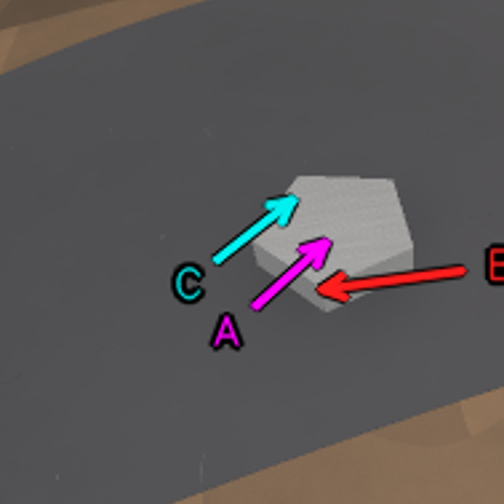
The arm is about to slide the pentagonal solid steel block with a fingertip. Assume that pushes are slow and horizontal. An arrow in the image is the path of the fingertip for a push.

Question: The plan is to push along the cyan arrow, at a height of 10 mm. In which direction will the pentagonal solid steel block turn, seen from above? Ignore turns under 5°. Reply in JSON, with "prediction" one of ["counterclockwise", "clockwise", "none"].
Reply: {"prediction": "clockwise"}
